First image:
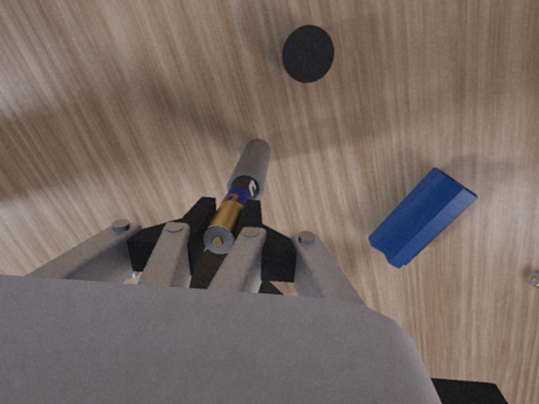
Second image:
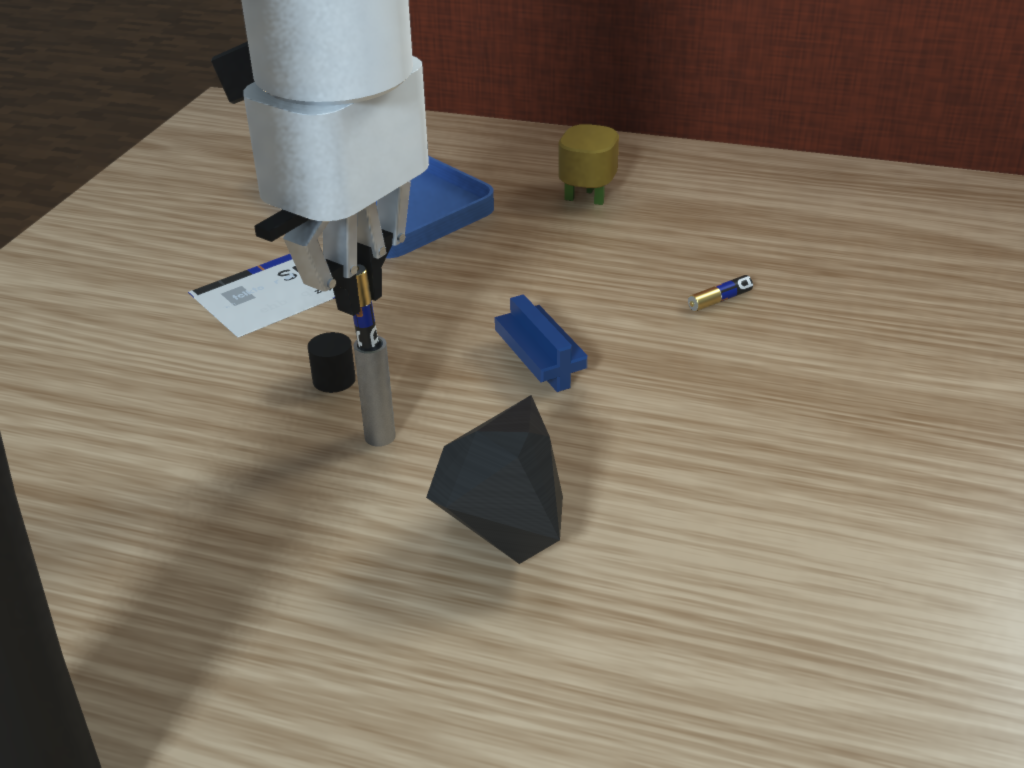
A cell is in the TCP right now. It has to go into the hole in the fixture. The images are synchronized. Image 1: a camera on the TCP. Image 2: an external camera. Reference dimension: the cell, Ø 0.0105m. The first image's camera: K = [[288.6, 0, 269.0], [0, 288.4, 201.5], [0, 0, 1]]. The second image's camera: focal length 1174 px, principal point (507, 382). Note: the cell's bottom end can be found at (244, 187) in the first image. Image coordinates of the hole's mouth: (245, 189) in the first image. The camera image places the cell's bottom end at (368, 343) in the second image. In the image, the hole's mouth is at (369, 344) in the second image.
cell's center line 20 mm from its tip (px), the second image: (362, 310)
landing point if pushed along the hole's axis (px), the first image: (244, 187)

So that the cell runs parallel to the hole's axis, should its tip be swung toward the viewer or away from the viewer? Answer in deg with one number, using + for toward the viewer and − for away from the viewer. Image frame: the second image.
+1
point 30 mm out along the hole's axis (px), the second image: (364, 293)

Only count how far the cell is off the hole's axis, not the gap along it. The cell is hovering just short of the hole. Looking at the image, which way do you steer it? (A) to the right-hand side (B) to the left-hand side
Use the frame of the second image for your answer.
A
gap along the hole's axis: 0.4 mm

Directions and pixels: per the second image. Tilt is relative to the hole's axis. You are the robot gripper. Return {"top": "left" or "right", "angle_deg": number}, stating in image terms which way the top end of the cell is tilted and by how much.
{"top": "left", "angle_deg": 3}

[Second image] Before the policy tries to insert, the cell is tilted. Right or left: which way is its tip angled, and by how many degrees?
Right, 3 degrees
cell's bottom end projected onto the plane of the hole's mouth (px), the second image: (368, 343)
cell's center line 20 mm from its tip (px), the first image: (235, 206)
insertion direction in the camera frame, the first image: [0.06, -0.44, 0.90]
